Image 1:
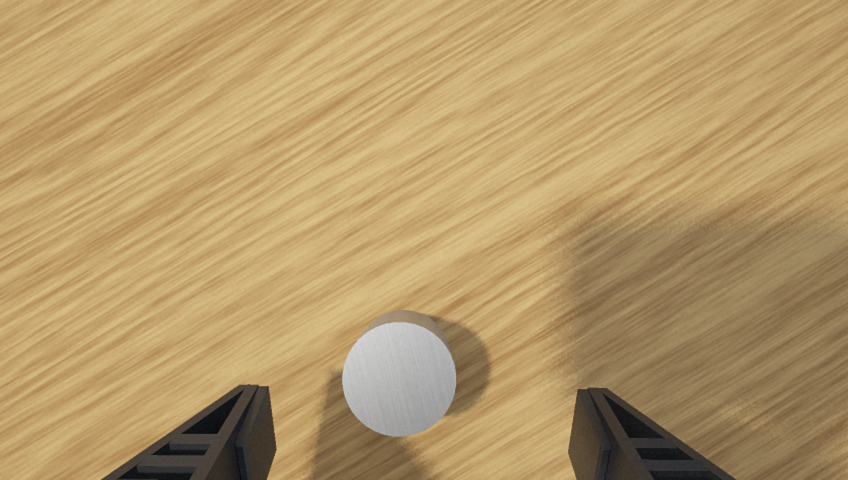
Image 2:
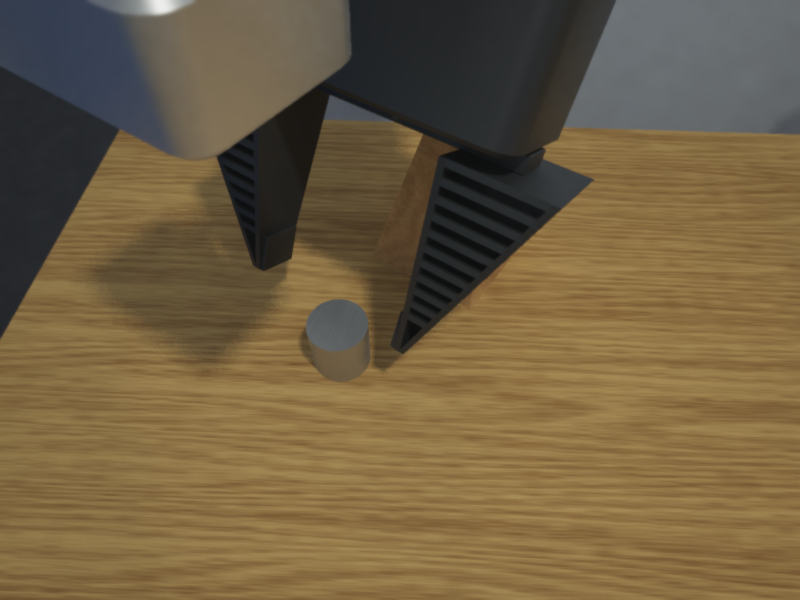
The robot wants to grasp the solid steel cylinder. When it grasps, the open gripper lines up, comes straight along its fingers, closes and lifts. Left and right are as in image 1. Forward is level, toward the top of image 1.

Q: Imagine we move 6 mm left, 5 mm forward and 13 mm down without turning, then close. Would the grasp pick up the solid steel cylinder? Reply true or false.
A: true
